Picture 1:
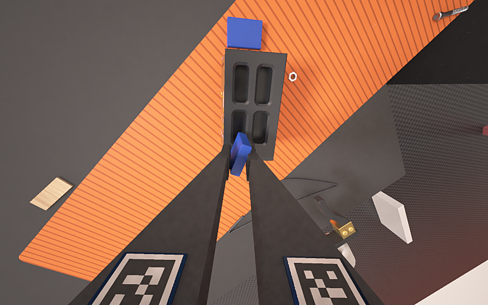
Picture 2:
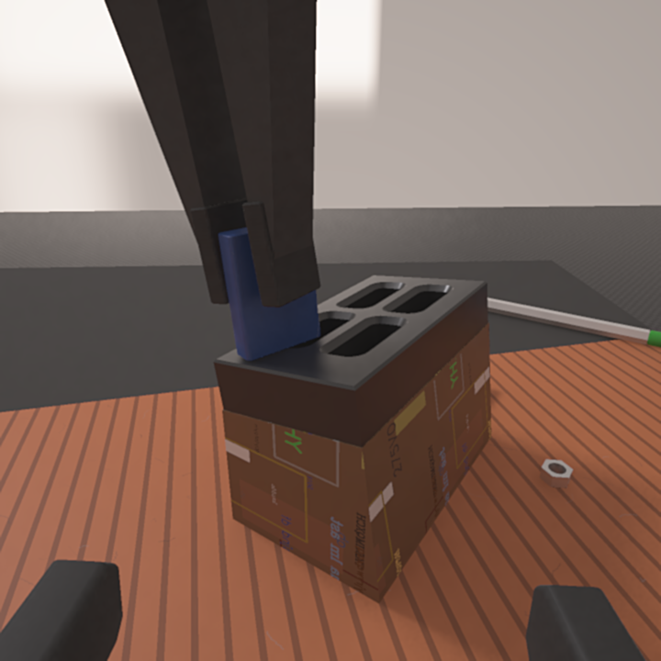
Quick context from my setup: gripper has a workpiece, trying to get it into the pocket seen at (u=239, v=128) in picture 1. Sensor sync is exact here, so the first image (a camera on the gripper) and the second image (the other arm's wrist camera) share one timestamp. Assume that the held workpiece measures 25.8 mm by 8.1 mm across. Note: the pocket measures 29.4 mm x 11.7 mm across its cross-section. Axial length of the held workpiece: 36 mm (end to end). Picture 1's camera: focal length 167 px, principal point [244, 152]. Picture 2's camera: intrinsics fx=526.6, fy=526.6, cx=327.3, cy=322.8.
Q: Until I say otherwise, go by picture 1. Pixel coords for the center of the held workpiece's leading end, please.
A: [237, 145]
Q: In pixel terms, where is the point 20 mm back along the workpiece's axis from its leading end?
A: [239, 153]
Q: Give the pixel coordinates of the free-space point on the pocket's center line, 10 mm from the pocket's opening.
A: [239, 130]
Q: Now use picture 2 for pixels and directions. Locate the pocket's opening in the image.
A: [314, 327]
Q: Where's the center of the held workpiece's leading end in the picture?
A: [280, 344]
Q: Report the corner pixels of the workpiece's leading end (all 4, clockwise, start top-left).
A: [235, 354], [307, 329], [322, 336], [248, 362]
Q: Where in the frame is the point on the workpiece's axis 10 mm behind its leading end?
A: [276, 313]
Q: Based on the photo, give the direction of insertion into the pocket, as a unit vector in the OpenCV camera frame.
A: [0.12, 0.94, 0.33]
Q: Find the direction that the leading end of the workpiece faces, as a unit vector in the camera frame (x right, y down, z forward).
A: [0.08, 0.93, 0.36]
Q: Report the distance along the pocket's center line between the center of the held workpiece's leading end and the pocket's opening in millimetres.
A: 0 mm
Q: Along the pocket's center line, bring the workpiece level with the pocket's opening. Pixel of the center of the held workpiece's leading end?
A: [280, 346]
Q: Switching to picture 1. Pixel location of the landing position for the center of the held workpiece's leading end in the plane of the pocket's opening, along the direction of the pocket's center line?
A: [237, 145]
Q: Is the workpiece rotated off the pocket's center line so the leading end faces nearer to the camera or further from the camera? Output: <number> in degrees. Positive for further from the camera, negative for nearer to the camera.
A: -1
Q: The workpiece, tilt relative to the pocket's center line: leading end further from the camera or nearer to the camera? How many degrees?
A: 1° nearer
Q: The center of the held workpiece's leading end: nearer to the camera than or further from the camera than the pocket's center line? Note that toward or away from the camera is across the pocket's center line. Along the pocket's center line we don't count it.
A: Further
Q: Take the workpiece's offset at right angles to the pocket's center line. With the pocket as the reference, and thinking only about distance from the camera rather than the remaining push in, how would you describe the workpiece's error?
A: Further from the camera than the target
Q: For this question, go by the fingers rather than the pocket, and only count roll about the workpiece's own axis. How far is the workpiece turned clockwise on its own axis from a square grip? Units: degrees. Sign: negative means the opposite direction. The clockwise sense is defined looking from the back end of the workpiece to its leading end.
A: 19
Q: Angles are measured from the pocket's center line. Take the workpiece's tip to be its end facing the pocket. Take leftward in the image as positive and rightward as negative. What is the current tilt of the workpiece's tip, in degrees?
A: 3°
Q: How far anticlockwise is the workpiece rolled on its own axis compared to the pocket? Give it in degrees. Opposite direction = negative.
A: -19
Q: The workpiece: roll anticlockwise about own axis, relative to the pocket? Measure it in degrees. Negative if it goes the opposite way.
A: -19
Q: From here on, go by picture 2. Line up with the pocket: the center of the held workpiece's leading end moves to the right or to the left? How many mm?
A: 12 mm right
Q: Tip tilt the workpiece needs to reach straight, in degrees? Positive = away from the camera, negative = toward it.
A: -2°
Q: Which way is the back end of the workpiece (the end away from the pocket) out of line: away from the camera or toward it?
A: Toward it
